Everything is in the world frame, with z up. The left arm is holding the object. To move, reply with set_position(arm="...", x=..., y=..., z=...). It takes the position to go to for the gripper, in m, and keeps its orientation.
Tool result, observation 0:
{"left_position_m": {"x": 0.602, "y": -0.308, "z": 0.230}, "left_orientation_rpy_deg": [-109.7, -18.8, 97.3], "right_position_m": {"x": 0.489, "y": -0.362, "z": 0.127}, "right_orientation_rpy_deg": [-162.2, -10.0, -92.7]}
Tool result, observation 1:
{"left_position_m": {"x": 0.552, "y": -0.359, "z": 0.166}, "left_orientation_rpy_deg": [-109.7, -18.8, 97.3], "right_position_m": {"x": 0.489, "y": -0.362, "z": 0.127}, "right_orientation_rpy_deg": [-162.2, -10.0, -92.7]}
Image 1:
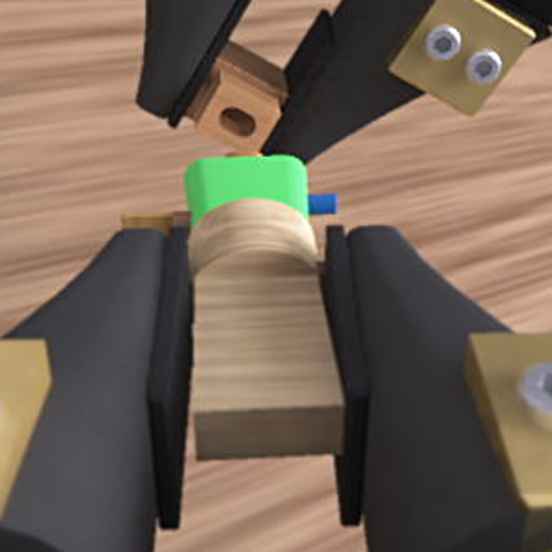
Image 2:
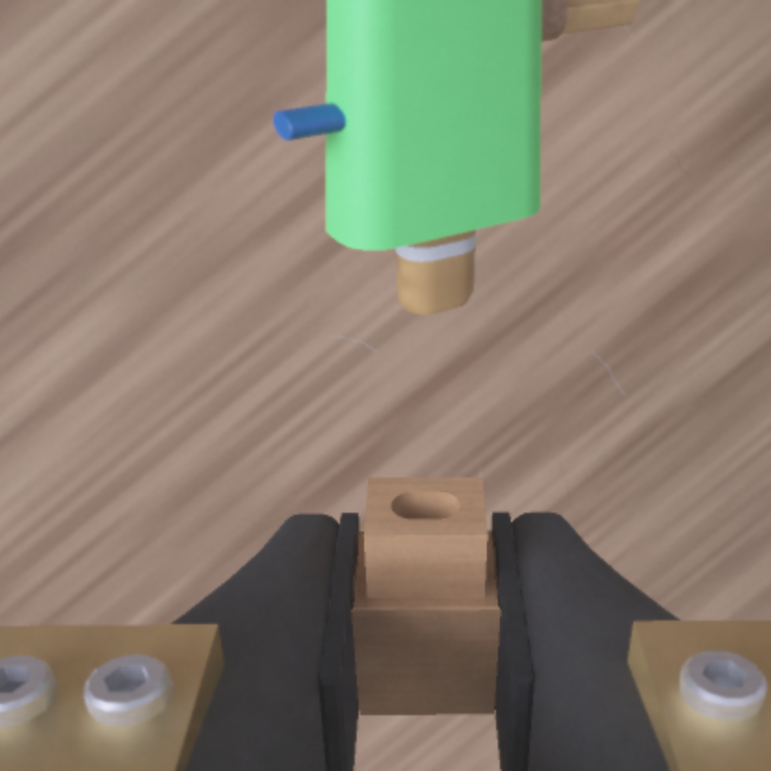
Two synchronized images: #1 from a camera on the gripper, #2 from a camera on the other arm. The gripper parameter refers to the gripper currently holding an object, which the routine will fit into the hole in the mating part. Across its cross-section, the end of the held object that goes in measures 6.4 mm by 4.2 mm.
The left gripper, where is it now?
{"x": 0.552, "y": -0.359, "z": 0.166}
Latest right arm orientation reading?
[-162.2, -10.0, -92.7]
